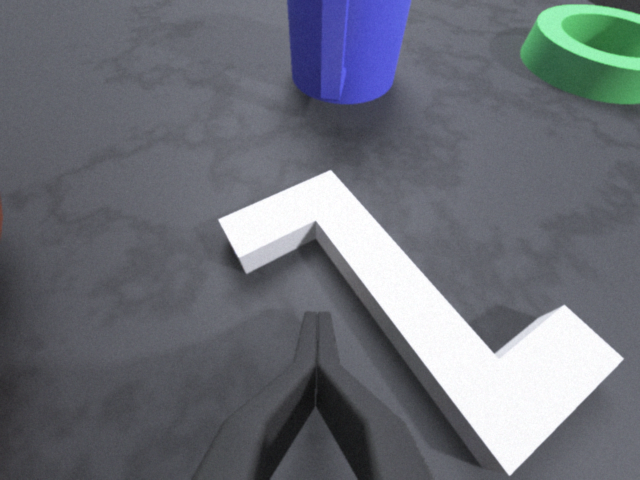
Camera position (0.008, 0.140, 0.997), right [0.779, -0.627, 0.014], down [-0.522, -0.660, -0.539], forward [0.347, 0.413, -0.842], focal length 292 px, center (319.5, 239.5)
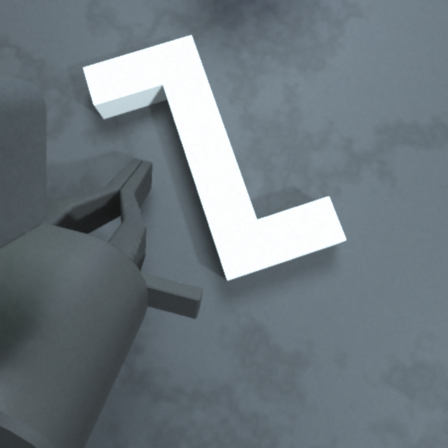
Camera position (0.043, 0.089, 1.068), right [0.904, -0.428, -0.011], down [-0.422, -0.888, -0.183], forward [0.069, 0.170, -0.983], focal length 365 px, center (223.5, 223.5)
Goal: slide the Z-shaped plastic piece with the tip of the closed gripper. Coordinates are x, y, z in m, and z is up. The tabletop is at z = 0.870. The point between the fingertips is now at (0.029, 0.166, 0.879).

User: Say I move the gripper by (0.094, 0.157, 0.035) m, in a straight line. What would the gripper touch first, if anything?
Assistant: The Z-shaped plastic piece

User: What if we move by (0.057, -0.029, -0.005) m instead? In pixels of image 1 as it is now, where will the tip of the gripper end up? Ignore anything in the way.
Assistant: (458, 305)

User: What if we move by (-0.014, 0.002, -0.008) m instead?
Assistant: (286, 352)
